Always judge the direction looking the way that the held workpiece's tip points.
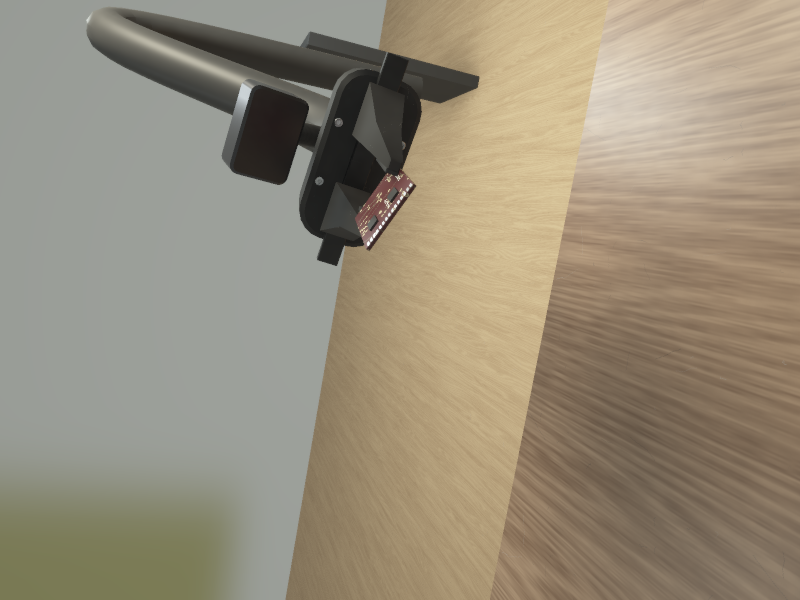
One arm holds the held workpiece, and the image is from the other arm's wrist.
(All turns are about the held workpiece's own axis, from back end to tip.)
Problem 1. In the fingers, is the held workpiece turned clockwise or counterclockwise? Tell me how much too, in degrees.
16.0° counterclockwise
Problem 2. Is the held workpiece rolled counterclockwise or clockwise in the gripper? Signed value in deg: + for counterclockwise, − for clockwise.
16.0
